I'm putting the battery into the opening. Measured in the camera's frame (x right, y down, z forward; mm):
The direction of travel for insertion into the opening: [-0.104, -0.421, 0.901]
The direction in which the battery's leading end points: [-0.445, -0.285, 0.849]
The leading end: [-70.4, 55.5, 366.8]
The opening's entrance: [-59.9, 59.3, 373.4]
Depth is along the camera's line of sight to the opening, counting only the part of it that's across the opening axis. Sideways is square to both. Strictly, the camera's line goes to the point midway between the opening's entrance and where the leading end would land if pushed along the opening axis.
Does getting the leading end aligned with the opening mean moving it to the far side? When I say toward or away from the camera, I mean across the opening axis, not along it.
yes
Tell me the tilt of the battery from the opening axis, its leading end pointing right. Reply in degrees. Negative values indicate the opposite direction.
-19
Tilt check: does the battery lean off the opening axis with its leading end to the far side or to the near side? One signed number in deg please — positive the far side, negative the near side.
9
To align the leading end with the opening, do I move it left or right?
right
